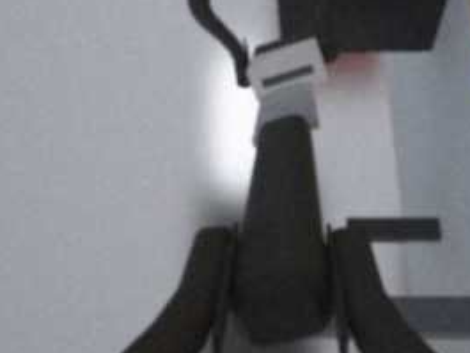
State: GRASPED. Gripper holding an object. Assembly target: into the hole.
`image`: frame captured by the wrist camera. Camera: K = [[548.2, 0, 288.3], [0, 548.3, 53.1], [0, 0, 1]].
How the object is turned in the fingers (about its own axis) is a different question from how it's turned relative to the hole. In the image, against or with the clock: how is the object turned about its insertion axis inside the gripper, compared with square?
against the clock
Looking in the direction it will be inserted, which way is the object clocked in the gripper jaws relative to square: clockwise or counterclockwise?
Counterclockwise
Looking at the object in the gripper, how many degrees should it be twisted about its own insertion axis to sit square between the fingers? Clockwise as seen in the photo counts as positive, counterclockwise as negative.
18°
